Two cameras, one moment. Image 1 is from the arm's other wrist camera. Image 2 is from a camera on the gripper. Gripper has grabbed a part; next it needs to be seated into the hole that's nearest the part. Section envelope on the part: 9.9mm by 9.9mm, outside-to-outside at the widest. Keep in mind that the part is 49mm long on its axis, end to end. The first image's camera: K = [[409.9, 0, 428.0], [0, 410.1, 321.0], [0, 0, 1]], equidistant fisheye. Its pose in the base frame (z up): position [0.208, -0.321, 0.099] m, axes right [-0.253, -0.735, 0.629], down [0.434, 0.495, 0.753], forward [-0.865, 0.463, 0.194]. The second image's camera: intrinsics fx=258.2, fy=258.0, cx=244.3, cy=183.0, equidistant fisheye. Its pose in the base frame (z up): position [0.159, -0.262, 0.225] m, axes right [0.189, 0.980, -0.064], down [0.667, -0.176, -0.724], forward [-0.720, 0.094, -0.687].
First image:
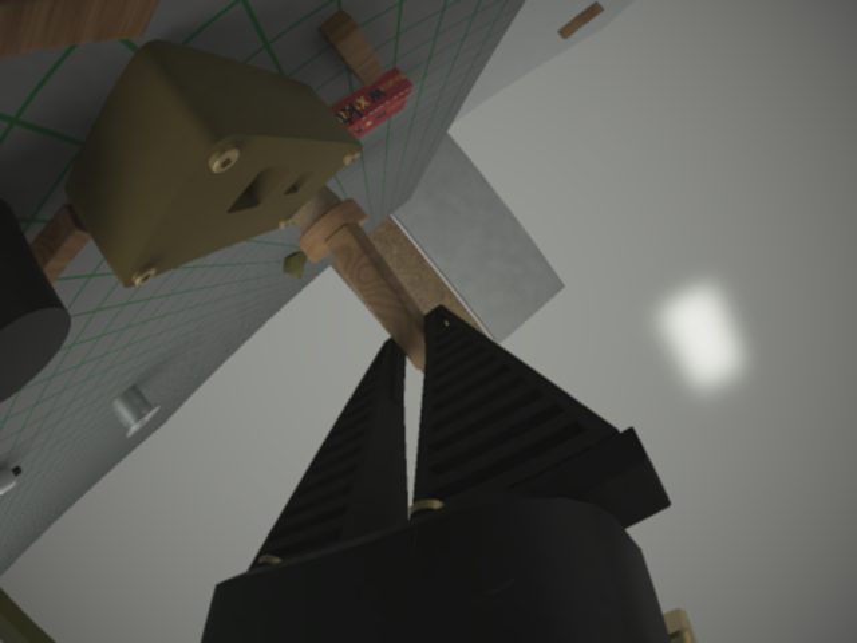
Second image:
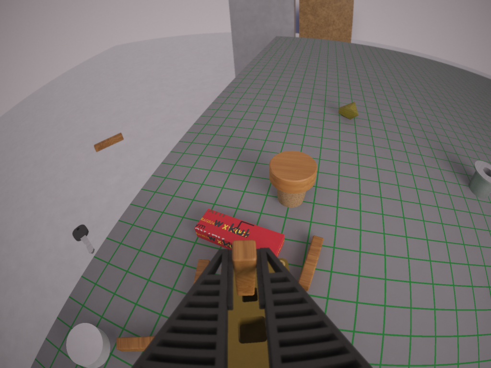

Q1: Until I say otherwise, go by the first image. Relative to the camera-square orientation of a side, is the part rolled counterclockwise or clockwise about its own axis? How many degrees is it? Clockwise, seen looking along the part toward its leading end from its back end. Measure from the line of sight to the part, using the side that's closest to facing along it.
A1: counterclockwise, 21 degrees

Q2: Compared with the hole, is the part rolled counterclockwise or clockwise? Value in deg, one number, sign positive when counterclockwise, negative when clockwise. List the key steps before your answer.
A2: Across its leading end, its midline runs from (329, 239) to (350, 222)
Matched to the hole, that would run from (329, 239) to (349, 222)
So it's rolled about 2° clockwise
Final answer: -2

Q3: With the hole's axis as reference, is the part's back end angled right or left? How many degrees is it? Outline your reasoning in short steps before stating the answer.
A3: Leading end at (339, 230)
30 mm back along its center line: (396, 309)
If it were straight, that would be at (401, 304)
The difference has a component of 6.8 px left
At about 3.23 px/mm, that's 6.8 / 3.23 = 2.1 mm
Its back end leans asin(2.1 / 30) = 4° that way, so its leading end points right
Final answer: left, 4 degrees

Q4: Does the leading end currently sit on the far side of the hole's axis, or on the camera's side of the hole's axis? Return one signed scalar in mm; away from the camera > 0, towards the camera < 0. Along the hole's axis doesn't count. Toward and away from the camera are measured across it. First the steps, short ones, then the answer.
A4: The first image: leading end at (339, 230), hole at (300, 183)
The second image: leading end at (245, 287), hole at (249, 294)
Let g be the gap along the axis, d the offset away from the first image's camera, and s the offset to the right in the first image
s ≈ -0.1 mm
In the first image it looks 19.2 mm out along the axis: 0.97 g + 0.26 d = 19.2
In the second image it looks 4.1 mm out along the axis: 0.37 g + 0.84 d + 0.39 s = 4.1
Solving: g = 20.9 mm, d = -4.3 mm
Final answer: -4.3

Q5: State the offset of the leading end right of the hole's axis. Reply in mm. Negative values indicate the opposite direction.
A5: -0.1

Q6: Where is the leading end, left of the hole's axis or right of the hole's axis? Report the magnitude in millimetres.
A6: left, 0.1 mm

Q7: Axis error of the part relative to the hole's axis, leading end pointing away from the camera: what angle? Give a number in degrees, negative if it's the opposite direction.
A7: 3

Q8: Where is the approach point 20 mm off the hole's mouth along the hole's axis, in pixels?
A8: (338, 229)

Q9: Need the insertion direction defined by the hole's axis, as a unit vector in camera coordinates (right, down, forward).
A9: [-0.63, -0.75, -0.19]

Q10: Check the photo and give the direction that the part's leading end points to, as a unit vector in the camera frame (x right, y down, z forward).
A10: [-0.58, -0.80, -0.14]

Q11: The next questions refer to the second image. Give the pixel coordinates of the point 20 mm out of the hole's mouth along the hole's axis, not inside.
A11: (247, 282)

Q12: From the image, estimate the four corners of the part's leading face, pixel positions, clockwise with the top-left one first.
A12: (237, 281), (252, 280), (253, 294), (238, 295)

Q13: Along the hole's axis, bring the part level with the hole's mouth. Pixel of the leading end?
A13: (247, 300)

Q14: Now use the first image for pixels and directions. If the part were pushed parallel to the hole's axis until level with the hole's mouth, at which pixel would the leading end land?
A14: (297, 180)
